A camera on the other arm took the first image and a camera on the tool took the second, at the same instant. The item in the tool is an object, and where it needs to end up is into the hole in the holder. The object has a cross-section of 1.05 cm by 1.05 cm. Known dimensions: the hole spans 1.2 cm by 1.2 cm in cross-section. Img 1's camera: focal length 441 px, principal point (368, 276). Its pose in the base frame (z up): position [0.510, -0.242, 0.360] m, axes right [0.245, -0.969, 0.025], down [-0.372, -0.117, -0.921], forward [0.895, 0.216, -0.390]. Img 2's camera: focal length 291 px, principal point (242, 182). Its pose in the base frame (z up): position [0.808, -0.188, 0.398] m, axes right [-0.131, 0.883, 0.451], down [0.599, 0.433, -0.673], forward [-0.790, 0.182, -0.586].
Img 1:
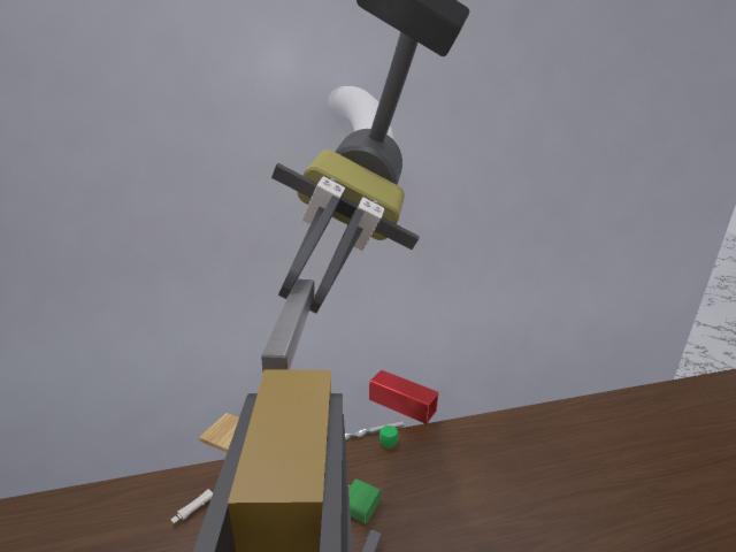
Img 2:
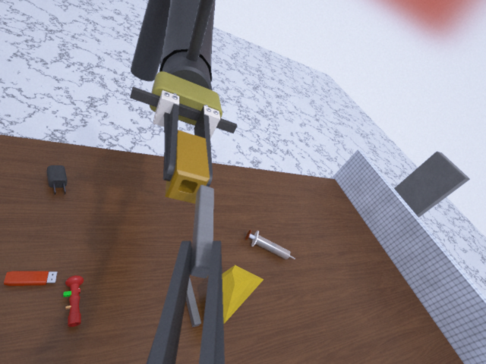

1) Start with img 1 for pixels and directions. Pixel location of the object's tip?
(274, 366)
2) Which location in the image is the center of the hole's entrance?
(300, 389)
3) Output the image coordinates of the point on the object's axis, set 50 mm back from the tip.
(298, 304)
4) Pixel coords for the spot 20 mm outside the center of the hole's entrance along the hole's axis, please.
(304, 358)
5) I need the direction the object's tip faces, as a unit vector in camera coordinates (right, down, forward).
[-0.05, 0.44, -0.90]
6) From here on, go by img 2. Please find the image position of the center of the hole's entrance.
(188, 186)
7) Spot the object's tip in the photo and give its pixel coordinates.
(205, 191)
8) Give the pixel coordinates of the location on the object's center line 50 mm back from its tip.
(202, 245)
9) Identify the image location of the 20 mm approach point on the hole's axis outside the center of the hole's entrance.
(188, 205)
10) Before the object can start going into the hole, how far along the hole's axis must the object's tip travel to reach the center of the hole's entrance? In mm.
6.9 mm
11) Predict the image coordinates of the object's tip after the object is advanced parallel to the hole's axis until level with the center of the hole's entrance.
(204, 184)
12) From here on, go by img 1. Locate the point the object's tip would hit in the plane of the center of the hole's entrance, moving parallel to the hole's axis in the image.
(271, 377)
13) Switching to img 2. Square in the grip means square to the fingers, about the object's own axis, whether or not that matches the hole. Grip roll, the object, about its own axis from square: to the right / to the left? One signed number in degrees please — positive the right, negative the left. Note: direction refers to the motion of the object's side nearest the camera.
25
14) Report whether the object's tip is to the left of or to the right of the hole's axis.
Right
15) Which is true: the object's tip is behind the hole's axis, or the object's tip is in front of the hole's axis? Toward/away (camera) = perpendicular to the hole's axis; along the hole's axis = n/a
In front
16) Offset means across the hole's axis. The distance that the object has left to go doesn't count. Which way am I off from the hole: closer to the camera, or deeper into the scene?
Closer to the camera.
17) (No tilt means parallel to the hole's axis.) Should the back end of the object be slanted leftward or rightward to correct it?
It should be slanted rightward.
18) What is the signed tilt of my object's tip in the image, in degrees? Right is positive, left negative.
5°
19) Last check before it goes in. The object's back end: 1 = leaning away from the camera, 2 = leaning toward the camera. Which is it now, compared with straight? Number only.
2
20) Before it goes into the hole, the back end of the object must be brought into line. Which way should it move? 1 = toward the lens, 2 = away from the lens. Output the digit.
2
